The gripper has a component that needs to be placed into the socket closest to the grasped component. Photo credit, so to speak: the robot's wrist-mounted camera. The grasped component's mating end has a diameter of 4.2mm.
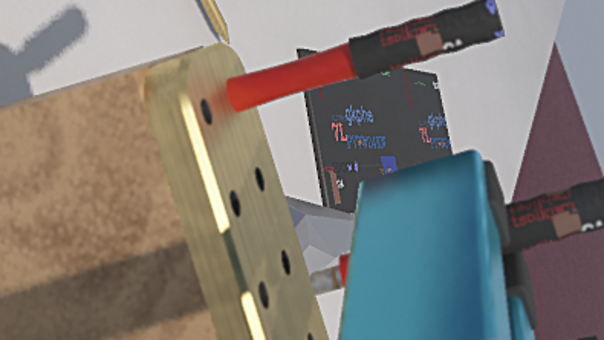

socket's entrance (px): (263, 295)
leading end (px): (314, 284)
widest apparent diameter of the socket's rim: 26 px
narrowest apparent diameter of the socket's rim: 9 px
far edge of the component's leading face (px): (317, 283)
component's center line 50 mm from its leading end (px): (575, 210)
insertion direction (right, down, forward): [-0.95, 0.29, 0.07]
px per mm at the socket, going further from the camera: 1.8
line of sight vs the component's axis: 74°
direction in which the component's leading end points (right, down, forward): [-0.95, 0.29, 0.07]
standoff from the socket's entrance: 10 mm
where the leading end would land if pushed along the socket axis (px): (262, 298)
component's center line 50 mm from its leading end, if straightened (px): (575, 210)

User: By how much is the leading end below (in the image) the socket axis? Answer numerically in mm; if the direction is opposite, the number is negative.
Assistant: +1

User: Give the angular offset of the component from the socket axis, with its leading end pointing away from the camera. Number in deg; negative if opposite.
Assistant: 0
